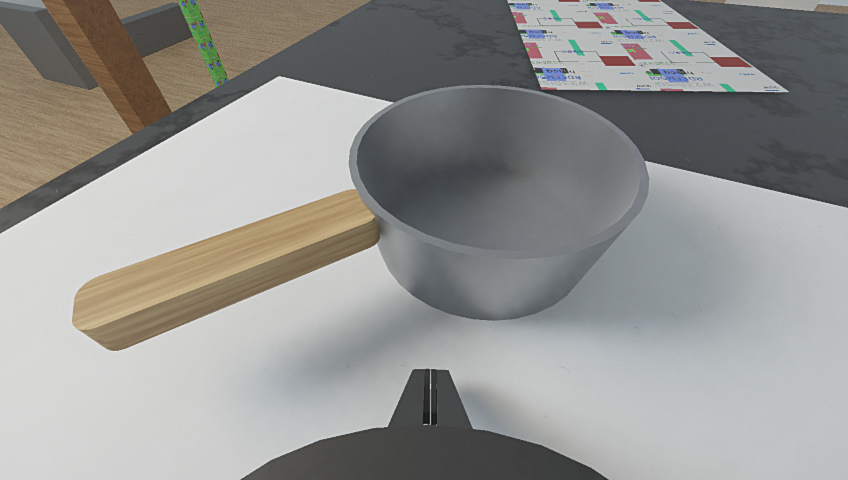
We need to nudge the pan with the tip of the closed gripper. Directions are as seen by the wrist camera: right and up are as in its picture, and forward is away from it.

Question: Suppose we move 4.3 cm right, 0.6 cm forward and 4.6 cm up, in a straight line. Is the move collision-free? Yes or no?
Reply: No

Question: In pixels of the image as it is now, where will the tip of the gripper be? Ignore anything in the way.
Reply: [540, 251]
